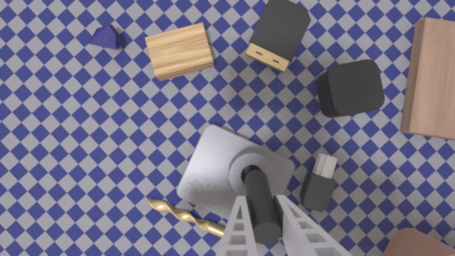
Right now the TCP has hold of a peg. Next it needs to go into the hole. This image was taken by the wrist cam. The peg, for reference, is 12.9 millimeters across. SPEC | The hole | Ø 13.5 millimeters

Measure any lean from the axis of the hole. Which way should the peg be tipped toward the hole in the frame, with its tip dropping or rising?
dropping
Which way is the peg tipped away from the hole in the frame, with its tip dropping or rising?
rising
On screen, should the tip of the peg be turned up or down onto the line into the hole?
down
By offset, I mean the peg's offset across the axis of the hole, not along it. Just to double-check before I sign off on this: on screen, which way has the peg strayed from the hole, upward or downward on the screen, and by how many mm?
Downward, 1 mm
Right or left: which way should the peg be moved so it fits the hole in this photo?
left
